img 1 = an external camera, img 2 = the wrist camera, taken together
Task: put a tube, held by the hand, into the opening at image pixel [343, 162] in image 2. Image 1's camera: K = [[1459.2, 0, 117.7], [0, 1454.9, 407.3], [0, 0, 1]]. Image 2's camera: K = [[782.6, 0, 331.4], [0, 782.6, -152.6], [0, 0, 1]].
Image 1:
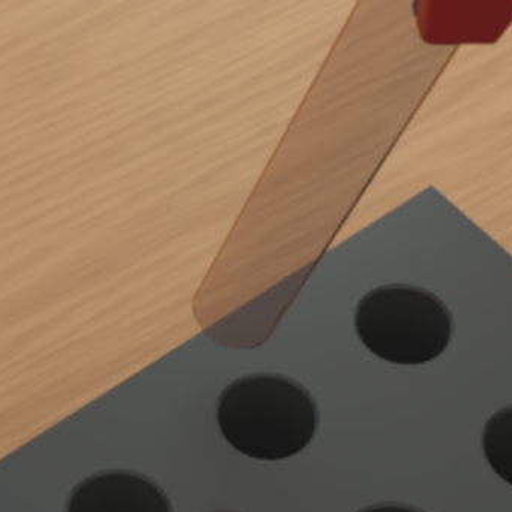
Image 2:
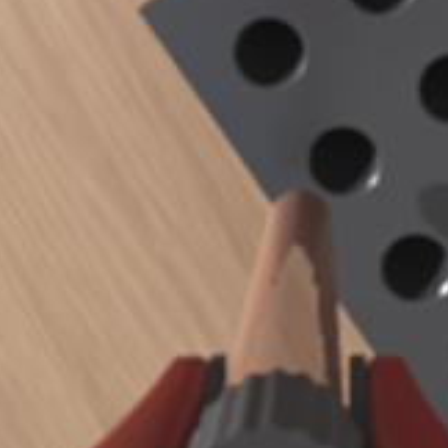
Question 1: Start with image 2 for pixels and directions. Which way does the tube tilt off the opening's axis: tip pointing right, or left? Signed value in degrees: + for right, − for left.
-0.5
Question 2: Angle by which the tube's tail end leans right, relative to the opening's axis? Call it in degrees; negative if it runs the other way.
0.5
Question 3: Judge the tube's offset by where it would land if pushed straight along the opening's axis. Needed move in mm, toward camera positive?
6.0 mm
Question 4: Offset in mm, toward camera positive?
-6.0 mm
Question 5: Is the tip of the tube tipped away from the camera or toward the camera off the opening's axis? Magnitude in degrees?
away, 15.2°
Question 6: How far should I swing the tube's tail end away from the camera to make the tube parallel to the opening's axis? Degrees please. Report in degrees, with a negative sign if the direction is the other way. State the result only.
15.2
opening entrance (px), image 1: (267, 416)
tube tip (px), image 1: (231, 315)
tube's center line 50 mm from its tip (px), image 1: (370, 86)
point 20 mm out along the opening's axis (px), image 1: (280, 343)
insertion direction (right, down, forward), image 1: [-0.01, 0.53, 0.85]
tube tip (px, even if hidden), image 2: (300, 223)
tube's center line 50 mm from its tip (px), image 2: (291, 314)
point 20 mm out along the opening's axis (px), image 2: (345, 208)
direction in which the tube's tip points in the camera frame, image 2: [-0.01, 0.22, 0.98]
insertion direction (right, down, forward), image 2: [0.00, -0.05, 1.00]
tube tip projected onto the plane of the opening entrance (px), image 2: (303, 187)
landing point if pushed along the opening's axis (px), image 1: (224, 370)
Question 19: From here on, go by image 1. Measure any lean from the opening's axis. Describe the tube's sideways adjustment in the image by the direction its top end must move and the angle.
Left, 14.9°
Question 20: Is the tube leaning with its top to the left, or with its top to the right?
Top to the right
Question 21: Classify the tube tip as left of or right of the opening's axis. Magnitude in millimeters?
left, 7.7 mm
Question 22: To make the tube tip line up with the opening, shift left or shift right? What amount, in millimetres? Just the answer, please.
right, 7.7 mm
